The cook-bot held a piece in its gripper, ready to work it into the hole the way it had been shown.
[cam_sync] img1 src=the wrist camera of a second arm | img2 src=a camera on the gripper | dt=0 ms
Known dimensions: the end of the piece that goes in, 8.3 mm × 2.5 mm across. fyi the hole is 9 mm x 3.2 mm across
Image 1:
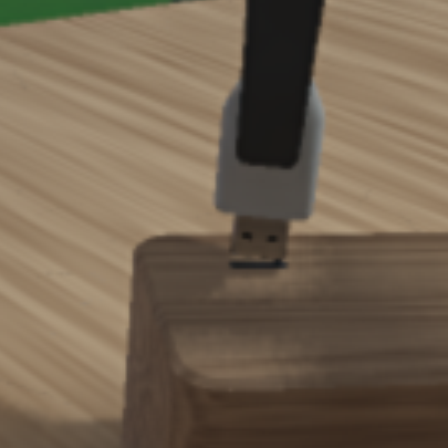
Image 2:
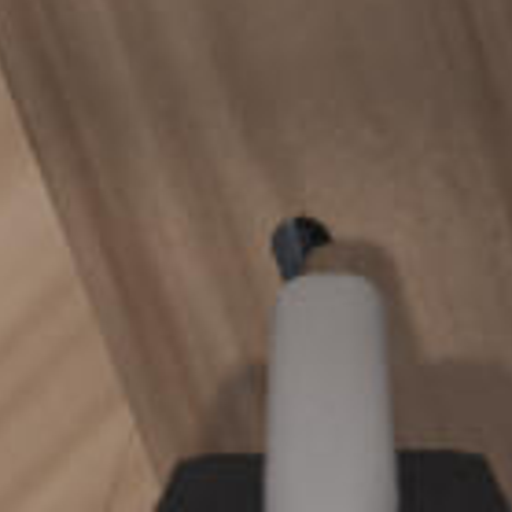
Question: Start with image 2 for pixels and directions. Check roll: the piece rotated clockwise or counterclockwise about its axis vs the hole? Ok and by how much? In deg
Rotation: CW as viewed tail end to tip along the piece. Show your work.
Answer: Across its tip, its midline runs from (304, 313) to (352, 312)
Matched to the hole, that would run from (305, 319) to (351, 306)
So it's rolled about 16° clockwise
Answer: 16 degrees clockwise

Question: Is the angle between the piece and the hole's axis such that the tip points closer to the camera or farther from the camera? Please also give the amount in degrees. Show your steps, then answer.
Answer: Tip at (328, 312)
10 mm back along its center line: (330, 432)
If it were straight, that would be at (330, 432)
The difference has a component of 0.0 px closer to the camera
At about 17.92 px/mm, that's 0.0 / 17.92 = 0.0 mm
Its tail end leans asin(0.0 / 10) = 0° that way
Answer: 0 degrees

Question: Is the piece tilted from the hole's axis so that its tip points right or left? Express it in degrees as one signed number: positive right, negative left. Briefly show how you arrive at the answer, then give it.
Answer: Tip at (328, 312)
10 mm back along its center line: (330, 432)
If it were straight, that would be at (330, 432)
The difference has a component of 0.0 px left
At about 20.91 px/mm, that's 0.0 / 20.91 = 0.0 mm
Its tail end leans asin(0.0 / 10) = 0° that way
Answer: 0
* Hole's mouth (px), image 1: (258, 264)
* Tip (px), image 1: (257, 254)
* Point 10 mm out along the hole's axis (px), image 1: (265, 201)
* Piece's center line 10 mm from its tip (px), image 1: (265, 191)
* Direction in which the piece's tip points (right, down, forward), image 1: [-0.08, 0.89, 0.46]
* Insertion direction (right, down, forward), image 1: [-0.08, 0.89, 0.46]
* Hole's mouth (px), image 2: (317, 289)
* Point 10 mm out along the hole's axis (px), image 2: (318, 405)
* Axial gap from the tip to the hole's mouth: 1.8 mm
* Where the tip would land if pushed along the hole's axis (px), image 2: (328, 293)
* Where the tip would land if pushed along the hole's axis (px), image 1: (256, 265)
